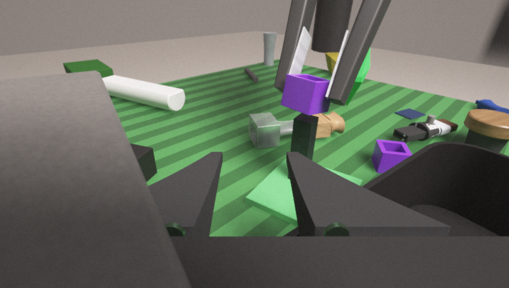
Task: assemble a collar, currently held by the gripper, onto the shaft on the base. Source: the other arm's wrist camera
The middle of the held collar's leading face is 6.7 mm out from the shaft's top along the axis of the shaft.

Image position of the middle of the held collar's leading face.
(304,108)

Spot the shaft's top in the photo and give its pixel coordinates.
(306,117)

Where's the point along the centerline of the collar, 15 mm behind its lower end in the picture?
(310,81)

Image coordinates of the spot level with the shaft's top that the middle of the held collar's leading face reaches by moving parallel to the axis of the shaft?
(303,119)

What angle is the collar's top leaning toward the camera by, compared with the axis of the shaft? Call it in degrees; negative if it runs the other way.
-8

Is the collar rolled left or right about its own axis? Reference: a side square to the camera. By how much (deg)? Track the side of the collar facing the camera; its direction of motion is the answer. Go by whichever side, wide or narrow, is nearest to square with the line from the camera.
left, 32°

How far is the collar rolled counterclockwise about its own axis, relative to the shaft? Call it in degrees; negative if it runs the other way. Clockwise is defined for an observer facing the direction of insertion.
-13

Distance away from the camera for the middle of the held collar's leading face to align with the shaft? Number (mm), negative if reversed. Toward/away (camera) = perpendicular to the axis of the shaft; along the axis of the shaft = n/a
+2.8

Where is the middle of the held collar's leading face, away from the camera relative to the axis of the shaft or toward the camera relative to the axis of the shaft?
toward

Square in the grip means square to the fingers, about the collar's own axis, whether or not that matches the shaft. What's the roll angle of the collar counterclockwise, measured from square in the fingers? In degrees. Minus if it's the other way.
-13

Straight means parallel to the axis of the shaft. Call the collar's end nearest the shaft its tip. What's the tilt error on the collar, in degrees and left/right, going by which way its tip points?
6° left
